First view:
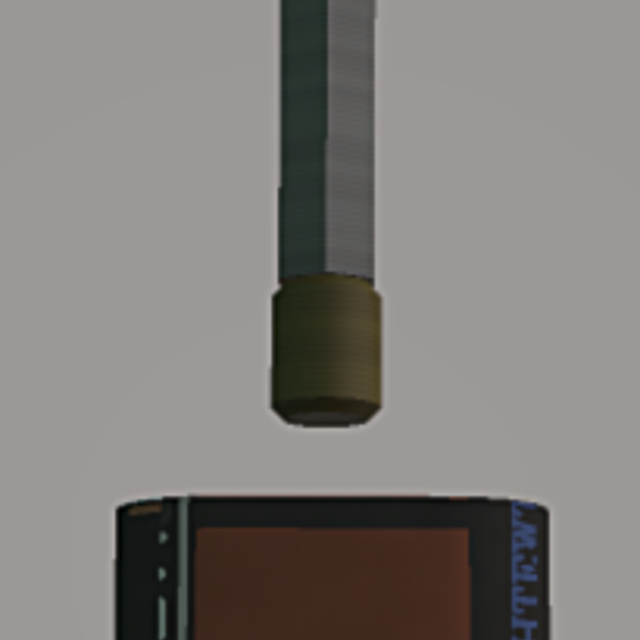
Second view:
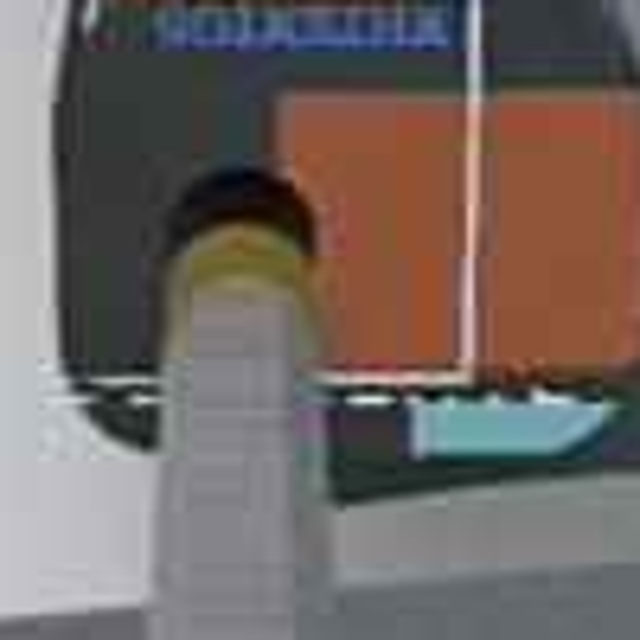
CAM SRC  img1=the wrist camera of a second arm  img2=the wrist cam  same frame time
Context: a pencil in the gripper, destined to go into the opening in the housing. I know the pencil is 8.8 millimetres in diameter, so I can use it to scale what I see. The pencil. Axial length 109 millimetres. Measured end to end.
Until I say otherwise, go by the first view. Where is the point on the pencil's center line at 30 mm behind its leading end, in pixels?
(327, 56)
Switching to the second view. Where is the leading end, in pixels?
(241, 291)
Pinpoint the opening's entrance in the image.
(241, 240)
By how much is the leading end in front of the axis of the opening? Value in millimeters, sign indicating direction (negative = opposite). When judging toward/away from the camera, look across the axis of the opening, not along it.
0.0
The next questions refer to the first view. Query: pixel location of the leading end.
(326, 420)
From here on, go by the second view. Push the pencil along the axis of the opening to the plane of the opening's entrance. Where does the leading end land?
(241, 240)
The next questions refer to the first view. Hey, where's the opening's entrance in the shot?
(325, 539)
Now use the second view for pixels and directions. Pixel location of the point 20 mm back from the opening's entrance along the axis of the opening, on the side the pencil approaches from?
(241, 353)
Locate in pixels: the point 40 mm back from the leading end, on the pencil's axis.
(242, 562)
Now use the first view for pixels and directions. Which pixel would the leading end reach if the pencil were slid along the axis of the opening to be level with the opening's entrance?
(325, 539)
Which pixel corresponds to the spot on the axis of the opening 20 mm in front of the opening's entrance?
(326, 291)
